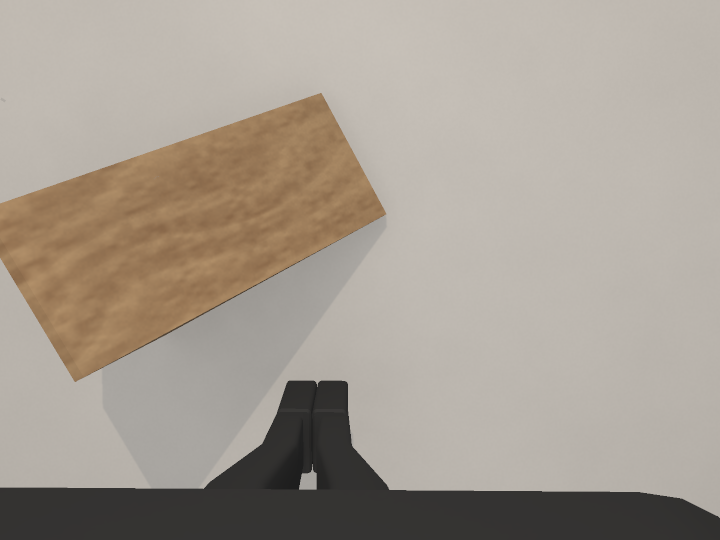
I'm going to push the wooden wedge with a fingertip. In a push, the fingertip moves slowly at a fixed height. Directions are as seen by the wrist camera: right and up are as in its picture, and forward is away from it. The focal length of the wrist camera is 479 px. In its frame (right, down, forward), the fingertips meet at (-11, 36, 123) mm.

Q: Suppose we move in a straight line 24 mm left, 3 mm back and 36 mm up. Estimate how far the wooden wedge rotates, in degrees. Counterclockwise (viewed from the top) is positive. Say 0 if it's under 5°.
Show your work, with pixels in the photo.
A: The push goes from (317, 409) to (219, 270).
In the photo, it goes mostly up.
The center of mass is at (191, 235).
The push's line passes through the center of mass.
Pushing up, through the center of mass, slides it with almost no turn.
Answer: 0

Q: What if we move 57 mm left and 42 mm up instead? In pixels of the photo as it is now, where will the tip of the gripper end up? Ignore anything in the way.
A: (96, 242)

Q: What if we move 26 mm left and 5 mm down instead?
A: (215, 428)

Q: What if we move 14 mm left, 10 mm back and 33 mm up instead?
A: (253, 280)

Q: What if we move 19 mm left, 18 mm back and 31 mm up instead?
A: (225, 289)

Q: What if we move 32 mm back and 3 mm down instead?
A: (302, 473)
